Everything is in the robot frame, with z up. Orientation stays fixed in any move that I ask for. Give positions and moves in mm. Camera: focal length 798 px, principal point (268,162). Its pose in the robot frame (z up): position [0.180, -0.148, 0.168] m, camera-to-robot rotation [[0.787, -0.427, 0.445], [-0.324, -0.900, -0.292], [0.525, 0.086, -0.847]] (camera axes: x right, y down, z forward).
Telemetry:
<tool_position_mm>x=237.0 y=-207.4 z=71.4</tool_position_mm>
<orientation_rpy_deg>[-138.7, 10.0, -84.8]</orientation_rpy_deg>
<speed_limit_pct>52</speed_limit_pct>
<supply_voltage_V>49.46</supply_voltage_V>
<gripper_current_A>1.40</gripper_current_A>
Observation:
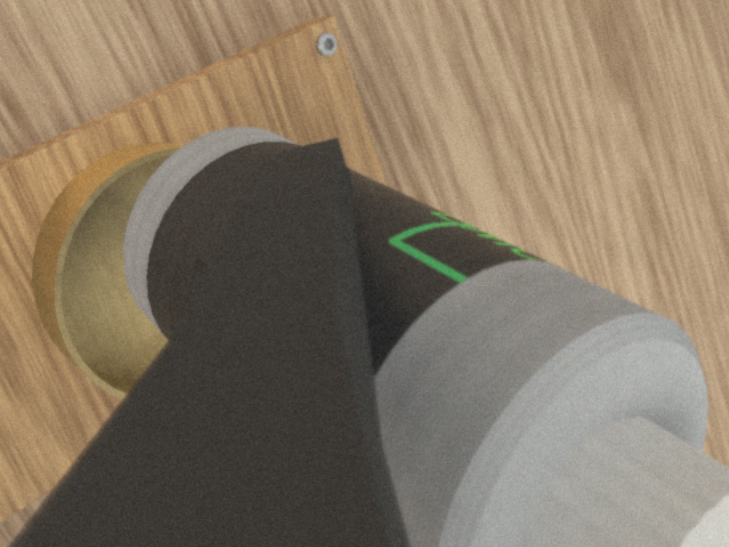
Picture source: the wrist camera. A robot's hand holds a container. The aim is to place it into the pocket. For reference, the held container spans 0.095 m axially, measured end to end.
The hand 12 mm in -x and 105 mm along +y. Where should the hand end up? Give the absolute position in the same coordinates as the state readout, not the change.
x=225.0 y=-102.4 z=71.4
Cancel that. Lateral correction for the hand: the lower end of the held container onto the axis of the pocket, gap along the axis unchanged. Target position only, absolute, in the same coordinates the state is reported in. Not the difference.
x=230.4 y=-216.7 z=71.4
